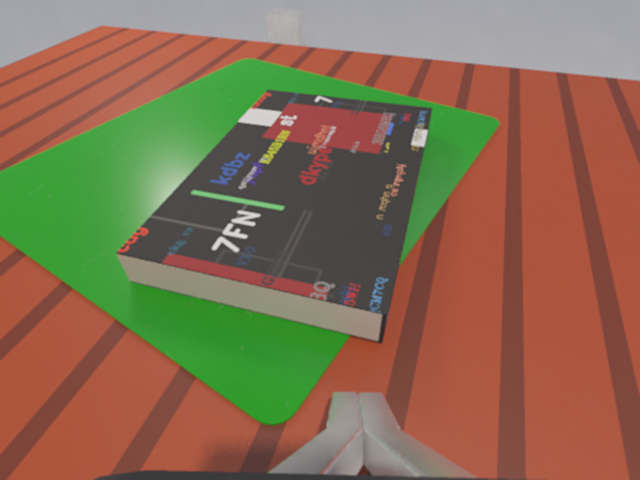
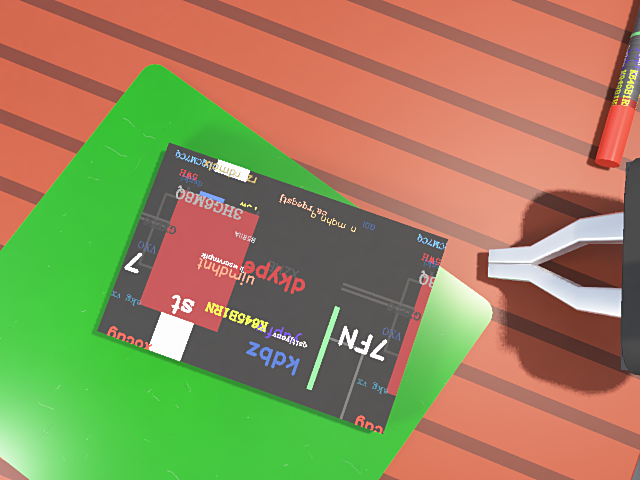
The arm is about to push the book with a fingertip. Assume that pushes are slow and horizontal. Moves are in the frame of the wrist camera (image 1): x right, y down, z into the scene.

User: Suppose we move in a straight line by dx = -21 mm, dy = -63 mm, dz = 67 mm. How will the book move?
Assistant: It slides along with almost no turn.

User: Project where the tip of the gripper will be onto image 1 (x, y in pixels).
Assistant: (307, 242)
